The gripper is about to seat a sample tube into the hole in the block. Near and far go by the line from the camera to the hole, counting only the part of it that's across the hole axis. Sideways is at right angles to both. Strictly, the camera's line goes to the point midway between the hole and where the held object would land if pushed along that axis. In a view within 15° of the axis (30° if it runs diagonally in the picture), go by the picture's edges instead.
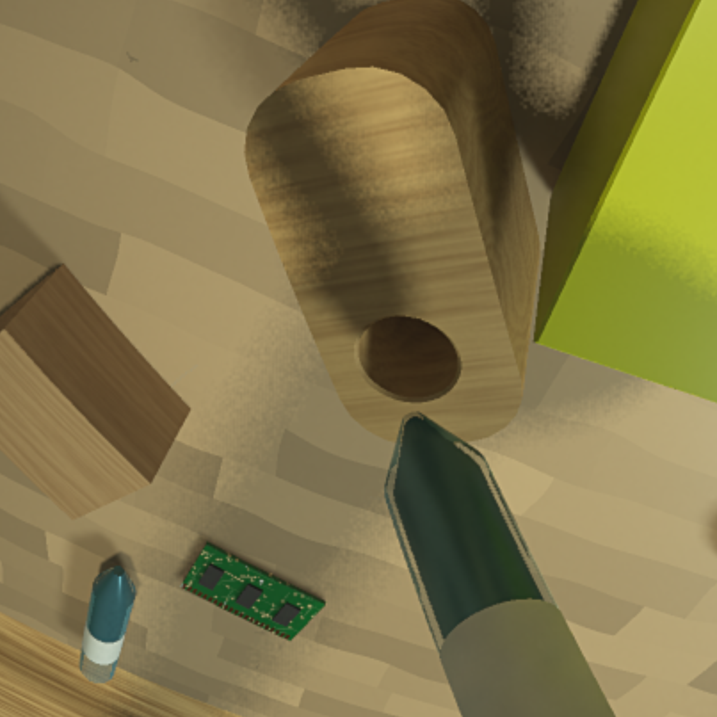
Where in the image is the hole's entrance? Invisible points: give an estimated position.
(407, 360)
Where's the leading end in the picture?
(413, 421)
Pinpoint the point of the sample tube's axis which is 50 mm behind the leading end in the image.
(522, 684)
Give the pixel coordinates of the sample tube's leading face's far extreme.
(411, 431)
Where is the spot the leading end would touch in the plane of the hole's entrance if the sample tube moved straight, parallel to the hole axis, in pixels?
(421, 390)
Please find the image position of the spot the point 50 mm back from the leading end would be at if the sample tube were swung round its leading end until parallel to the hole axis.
(346, 702)
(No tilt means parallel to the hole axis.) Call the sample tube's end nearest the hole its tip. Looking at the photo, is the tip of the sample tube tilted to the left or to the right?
To the left.
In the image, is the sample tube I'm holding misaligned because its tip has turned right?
No
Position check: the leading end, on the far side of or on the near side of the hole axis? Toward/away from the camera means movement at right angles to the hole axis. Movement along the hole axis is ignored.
far side
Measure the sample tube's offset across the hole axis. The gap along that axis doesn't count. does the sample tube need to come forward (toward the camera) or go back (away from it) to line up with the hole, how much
forward, 5.3 mm
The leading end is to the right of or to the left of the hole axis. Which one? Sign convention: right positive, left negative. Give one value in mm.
+3.7
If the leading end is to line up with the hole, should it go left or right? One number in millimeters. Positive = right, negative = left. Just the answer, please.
-3.7
